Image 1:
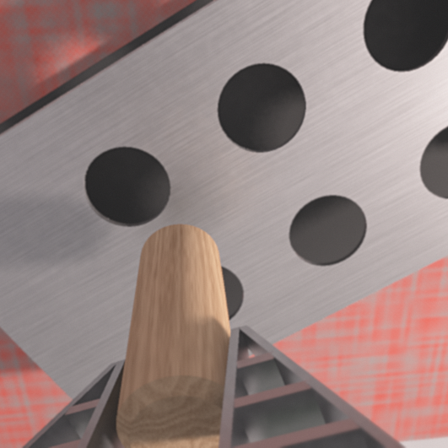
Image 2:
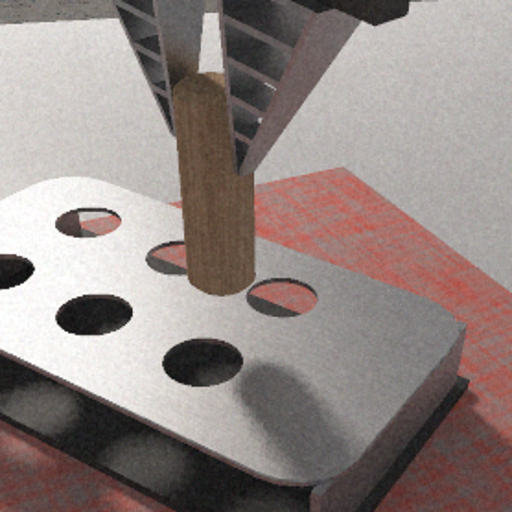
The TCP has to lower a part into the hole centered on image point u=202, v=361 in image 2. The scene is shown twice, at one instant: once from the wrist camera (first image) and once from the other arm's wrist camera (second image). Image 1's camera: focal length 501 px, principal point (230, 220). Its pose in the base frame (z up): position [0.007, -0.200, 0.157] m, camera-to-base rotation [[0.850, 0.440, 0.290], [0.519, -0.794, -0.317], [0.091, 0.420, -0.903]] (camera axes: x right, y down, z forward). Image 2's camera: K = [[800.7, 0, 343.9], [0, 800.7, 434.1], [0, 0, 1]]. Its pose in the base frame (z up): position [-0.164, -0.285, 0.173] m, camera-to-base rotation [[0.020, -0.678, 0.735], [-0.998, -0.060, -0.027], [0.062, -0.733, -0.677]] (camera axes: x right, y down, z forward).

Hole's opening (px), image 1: (127, 188)
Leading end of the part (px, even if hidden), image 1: (180, 255)
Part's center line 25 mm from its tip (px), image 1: (180, 314)
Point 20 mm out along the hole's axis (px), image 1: (119, 219)
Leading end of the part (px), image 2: (222, 281)
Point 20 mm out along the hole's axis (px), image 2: (198, 302)
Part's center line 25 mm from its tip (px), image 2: (218, 201)
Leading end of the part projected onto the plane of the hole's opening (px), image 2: (224, 325)
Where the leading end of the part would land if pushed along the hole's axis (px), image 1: (180, 228)
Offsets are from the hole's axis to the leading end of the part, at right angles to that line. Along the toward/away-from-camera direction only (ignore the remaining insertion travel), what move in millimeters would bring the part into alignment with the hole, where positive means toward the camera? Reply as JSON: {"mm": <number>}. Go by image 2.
{"mm": 17.2}
